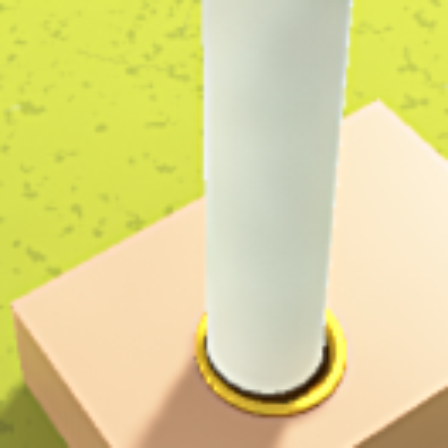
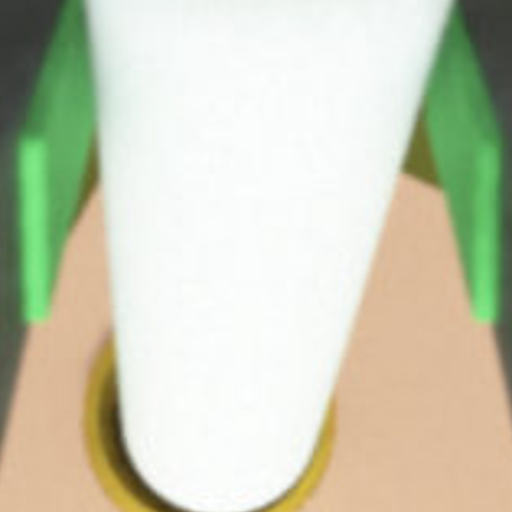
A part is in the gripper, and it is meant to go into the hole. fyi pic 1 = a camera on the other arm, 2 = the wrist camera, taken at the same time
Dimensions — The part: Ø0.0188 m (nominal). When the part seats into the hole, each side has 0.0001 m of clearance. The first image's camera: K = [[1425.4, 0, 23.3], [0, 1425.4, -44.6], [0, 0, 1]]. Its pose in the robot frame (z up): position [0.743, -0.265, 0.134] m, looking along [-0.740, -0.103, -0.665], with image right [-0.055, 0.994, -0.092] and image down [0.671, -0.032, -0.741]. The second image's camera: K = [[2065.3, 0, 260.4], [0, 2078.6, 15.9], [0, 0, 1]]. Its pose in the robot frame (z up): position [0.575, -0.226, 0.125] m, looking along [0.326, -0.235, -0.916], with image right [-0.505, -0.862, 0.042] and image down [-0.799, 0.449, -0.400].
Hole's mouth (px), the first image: [270, 344]
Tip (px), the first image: [264, 341]
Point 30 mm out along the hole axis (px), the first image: [274, 232]
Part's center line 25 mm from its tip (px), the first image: [267, 248]
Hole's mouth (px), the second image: [209, 414]
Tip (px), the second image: [220, 413]
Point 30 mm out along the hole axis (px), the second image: [216, 332]
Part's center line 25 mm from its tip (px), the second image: [228, 347]
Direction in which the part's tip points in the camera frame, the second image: [-0.04, 0.40, 0.92]
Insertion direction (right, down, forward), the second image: [-0.04, 0.40, 0.92]
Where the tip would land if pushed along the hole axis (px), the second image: [220, 414]
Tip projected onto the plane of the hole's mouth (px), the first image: [264, 341]
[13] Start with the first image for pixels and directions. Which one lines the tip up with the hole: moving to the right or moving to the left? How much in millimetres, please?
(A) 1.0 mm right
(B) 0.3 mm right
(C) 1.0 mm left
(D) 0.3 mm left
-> A
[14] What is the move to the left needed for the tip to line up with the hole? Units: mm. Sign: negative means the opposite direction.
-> -1.0
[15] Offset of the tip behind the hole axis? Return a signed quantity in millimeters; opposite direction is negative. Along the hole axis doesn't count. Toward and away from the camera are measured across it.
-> 0.4
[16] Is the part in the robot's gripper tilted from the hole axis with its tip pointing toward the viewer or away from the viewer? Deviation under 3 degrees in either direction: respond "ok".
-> ok
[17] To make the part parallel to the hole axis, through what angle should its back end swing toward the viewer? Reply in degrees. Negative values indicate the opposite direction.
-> 0
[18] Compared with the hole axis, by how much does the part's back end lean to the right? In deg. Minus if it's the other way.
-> 0
